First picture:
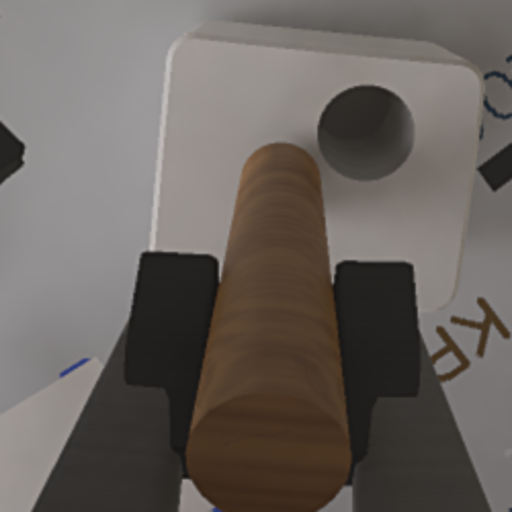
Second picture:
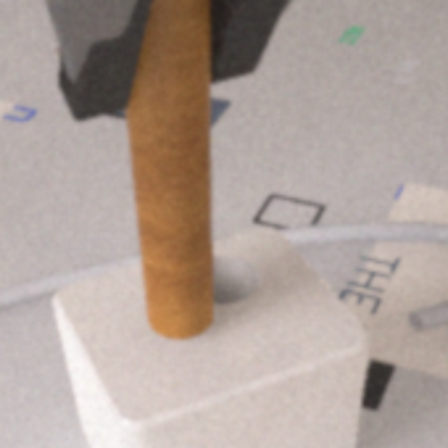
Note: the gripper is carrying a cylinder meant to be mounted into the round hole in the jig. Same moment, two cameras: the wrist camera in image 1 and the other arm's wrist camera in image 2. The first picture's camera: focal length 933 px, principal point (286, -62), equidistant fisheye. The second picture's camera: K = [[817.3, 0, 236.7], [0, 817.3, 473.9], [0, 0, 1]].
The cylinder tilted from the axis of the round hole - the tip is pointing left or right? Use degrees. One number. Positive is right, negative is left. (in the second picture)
-1

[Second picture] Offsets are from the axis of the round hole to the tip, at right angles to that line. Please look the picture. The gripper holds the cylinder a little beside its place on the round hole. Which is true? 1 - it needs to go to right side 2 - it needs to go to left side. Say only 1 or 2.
1

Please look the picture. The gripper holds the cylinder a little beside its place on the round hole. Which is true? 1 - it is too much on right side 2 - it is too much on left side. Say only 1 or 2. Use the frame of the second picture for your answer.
2

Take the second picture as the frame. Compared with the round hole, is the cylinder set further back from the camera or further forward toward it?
Further forward

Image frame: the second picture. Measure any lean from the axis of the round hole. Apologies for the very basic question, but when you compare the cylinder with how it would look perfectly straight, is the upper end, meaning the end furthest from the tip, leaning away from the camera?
No

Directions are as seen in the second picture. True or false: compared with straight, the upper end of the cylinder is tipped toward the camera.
True

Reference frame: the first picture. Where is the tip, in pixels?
(280, 180)

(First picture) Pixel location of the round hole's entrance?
(366, 133)

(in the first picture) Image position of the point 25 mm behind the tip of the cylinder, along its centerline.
(278, 229)

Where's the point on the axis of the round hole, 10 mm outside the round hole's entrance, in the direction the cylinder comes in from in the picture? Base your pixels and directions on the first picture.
(371, 144)

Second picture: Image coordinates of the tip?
(180, 316)

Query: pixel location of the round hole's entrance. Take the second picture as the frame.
(222, 278)

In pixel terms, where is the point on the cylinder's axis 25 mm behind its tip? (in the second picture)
(174, 210)

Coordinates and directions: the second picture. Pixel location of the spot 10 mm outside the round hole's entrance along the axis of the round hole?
(220, 238)

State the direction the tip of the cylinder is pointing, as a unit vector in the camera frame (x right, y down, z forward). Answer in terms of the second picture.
[-0.01, 0.59, 0.81]

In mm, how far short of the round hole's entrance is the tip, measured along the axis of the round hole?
2 mm

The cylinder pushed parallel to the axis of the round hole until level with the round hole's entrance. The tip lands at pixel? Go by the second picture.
(181, 323)

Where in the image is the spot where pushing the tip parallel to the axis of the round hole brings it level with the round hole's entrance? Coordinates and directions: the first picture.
(280, 178)
